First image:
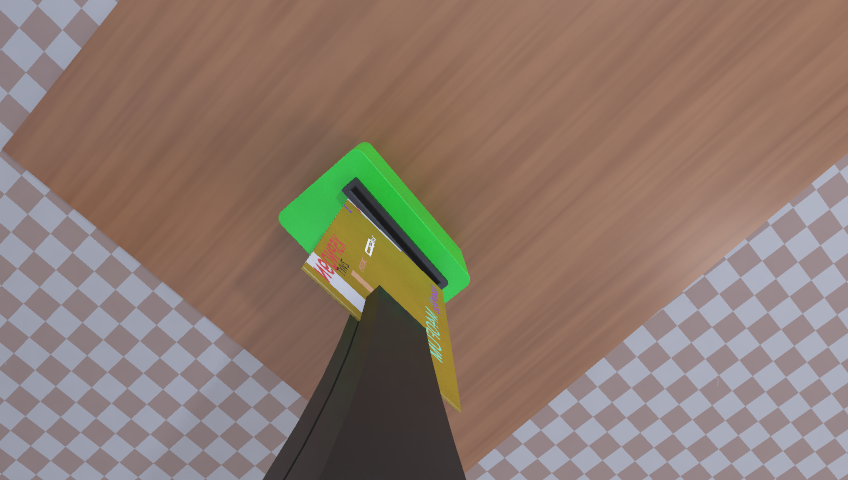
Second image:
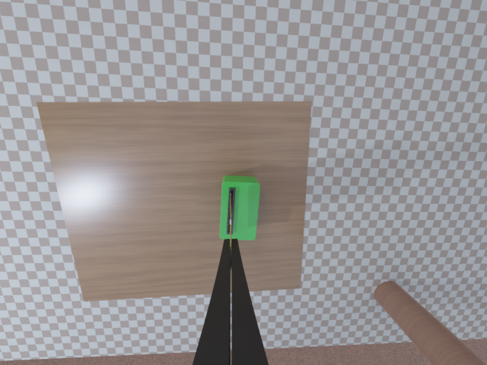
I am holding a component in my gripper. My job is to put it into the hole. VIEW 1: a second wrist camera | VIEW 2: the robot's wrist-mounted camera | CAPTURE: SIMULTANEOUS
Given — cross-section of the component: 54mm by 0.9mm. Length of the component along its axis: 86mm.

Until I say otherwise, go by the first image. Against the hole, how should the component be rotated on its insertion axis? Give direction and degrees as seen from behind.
Clockwise 4.1°
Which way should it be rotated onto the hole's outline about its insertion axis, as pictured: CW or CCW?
CW
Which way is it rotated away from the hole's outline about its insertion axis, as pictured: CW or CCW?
CCW
